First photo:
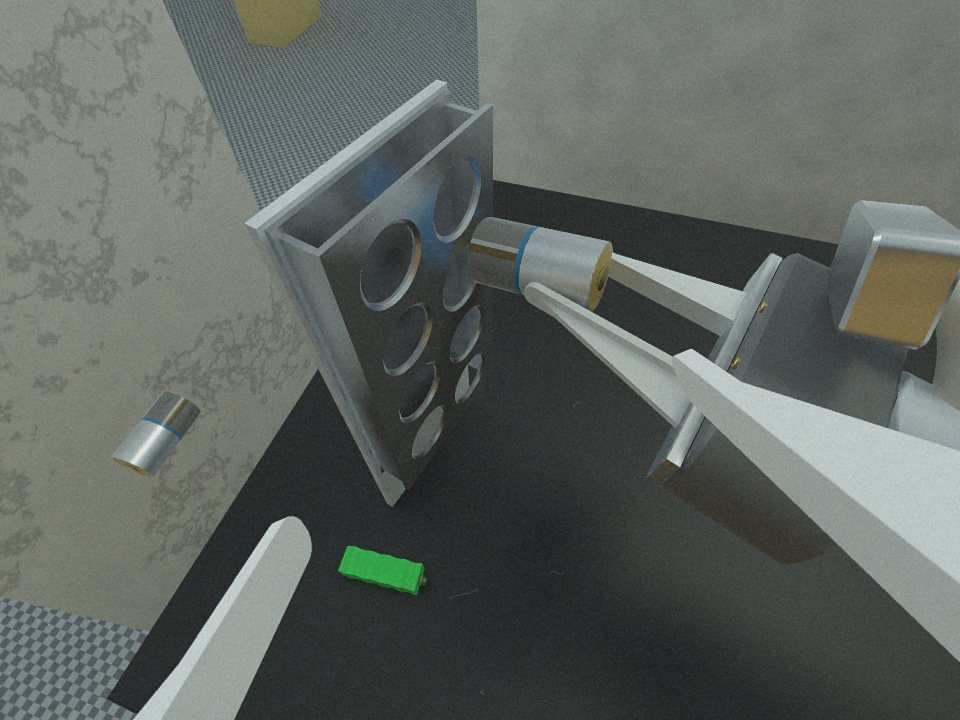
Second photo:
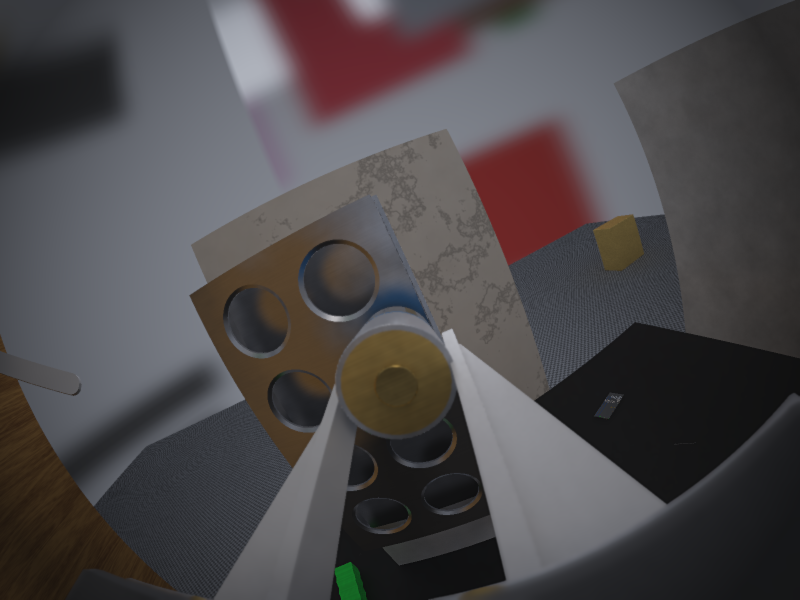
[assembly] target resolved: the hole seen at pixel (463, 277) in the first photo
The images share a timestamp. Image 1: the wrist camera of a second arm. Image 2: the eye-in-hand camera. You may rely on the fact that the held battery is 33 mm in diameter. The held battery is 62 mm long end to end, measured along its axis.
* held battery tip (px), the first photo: [483, 250]
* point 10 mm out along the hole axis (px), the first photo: [480, 285]
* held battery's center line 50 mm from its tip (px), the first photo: [577, 272]
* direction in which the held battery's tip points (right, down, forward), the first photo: [-0.87, -0.30, 0.39]
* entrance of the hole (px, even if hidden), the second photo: [382, 370]
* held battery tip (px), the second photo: [397, 343]
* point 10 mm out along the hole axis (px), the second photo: [381, 378]
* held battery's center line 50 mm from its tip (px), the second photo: [396, 373]
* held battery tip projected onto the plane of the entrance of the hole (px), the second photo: [397, 339]
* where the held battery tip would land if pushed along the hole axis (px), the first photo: [476, 247]

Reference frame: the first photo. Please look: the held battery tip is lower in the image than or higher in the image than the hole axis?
higher

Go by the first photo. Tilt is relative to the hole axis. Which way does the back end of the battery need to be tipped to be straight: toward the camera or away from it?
The back end needs to be tipped away from the camera.

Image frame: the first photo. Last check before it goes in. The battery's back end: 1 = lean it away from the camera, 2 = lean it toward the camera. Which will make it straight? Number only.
1

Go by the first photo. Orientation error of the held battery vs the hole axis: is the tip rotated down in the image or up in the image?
down

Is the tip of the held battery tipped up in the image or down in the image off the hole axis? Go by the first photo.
down

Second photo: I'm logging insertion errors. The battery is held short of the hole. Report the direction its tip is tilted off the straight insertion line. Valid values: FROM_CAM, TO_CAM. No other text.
FROM_CAM

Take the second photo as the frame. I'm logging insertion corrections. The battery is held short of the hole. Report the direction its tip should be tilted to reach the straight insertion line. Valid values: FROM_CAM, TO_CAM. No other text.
TO_CAM
